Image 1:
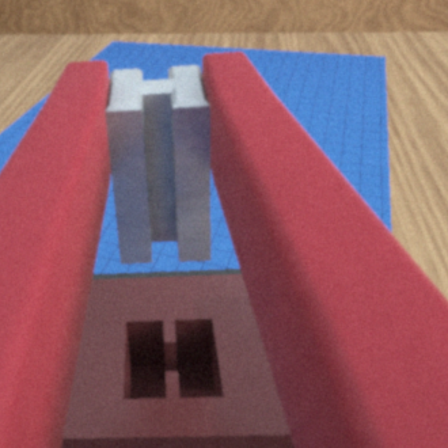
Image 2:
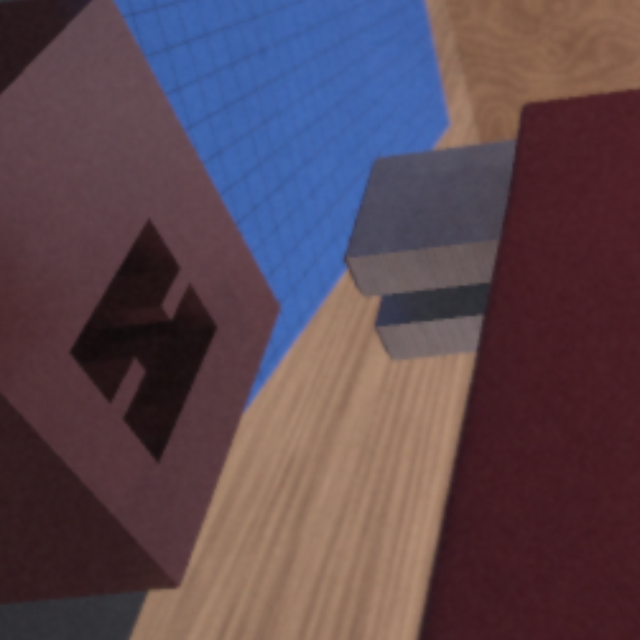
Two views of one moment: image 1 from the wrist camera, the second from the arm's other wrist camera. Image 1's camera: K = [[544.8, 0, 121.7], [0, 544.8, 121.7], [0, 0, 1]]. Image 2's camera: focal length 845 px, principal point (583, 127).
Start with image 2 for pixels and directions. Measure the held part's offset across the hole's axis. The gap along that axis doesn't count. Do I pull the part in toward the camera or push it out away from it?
Pull it in toward the camera, 7.4 mm.
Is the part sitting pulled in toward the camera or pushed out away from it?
Pushed out away from the camera, 7.4 mm.
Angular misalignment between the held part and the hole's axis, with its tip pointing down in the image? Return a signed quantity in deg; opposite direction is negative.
0
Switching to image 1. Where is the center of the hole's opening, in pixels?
(170, 356)
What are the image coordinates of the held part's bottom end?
(164, 236)
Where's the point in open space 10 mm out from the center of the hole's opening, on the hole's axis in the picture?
(169, 328)
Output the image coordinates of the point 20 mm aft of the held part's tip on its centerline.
(160, 168)
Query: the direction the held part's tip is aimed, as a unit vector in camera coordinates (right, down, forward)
[0.08, 0.89, 0.45]
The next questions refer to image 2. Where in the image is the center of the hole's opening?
(153, 337)
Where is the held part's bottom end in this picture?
(378, 258)
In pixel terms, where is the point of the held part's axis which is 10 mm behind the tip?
(444, 250)
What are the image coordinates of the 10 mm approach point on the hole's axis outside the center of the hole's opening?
(221, 330)
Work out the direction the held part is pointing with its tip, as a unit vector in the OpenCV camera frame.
[-0.99, 0.13, 0.08]
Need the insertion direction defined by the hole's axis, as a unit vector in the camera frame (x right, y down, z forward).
[-0.99, 0.13, 0.08]
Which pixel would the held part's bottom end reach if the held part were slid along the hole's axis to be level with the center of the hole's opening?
(181, 282)
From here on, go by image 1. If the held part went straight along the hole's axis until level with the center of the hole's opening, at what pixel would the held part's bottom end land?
(168, 324)
